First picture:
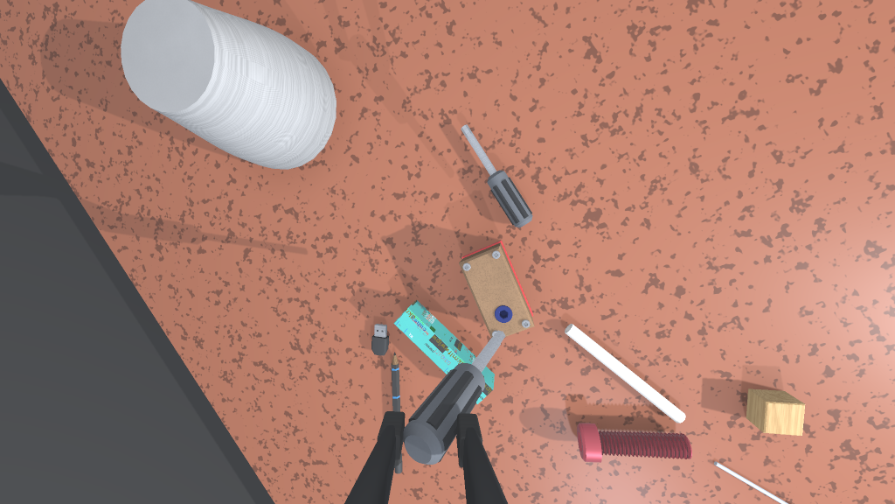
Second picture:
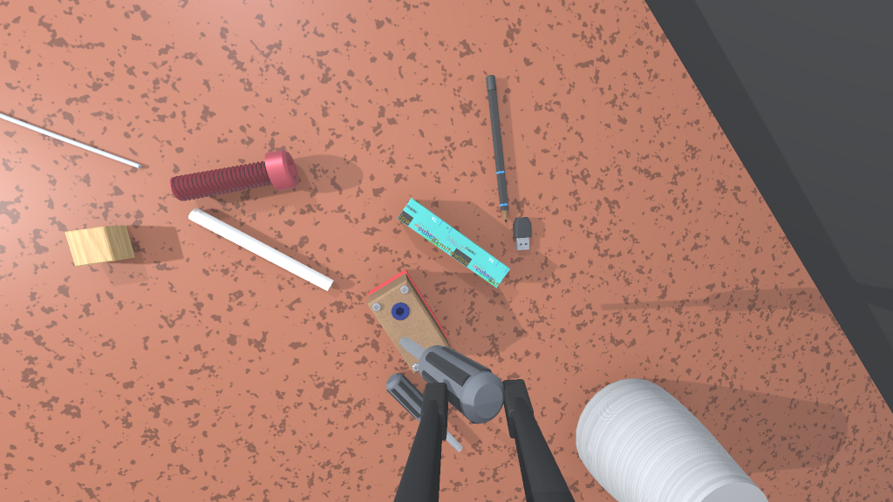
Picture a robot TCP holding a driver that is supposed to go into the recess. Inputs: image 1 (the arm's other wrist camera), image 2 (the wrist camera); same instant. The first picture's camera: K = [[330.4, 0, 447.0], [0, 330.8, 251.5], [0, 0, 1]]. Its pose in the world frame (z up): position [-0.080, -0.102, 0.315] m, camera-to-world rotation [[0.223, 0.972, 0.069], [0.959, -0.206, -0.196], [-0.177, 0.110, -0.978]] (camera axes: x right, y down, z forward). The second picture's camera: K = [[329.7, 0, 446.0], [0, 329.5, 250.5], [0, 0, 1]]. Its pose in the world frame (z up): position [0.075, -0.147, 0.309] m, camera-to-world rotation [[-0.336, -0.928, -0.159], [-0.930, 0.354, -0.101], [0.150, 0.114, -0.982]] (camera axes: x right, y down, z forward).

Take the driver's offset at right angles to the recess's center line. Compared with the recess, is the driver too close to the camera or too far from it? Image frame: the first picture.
Too close

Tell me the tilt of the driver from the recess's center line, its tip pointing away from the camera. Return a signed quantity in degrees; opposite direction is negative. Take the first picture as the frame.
-7

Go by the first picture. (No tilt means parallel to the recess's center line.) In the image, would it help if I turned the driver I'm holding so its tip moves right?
No

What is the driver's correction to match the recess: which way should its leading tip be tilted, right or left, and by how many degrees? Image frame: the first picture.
Left, 17 degrees

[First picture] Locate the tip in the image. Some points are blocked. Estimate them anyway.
[500, 334]

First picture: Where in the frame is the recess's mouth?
[503, 314]

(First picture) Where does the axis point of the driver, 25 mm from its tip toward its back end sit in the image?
[487, 352]

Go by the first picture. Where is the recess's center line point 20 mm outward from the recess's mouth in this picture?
[503, 322]

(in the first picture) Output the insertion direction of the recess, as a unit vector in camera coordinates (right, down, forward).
[0.18, -0.11, 0.98]

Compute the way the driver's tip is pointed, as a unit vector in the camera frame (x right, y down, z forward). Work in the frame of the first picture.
[0.45, -0.21, 0.87]

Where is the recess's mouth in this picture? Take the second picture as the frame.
[400, 311]

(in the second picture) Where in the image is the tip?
[404, 341]

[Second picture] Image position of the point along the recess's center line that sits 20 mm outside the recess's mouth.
[400, 319]

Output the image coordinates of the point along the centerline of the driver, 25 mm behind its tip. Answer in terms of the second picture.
[416, 350]

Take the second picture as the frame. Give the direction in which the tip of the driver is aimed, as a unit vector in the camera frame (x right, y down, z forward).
[-0.41, 0.04, 0.91]

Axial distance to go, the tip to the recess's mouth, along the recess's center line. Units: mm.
Hard to tell at this size: roughly 33 to 62 mm. A closer look would settle it.

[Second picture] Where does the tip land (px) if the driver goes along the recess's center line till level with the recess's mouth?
[402, 315]

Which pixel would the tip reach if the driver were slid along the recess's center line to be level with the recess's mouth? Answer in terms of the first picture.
[502, 310]
